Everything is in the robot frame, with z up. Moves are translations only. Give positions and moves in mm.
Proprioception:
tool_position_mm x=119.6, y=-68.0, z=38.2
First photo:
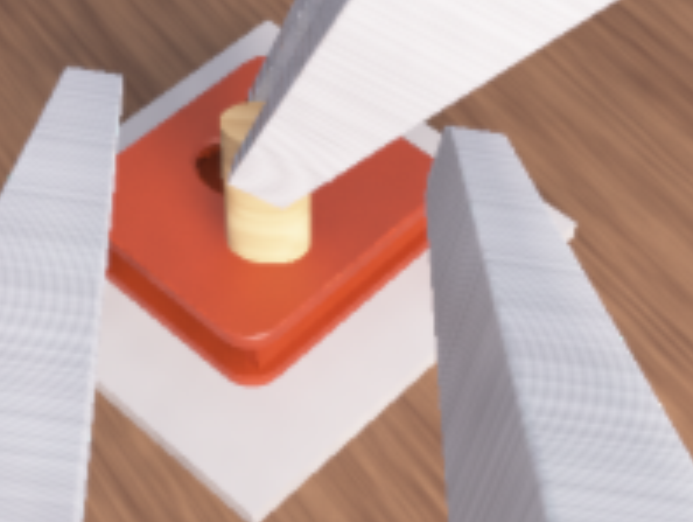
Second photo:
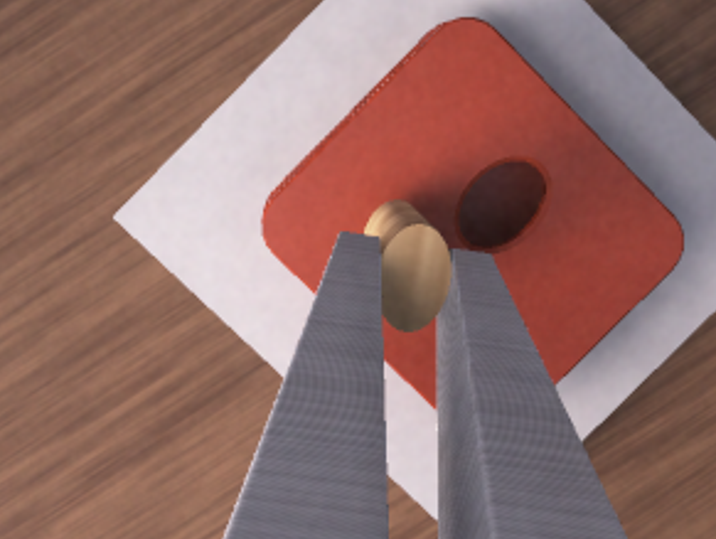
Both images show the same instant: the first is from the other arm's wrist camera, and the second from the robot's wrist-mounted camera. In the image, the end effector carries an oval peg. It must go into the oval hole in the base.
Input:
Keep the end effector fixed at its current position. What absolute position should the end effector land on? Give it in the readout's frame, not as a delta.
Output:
x=119.6, y=-68.0, z=38.2
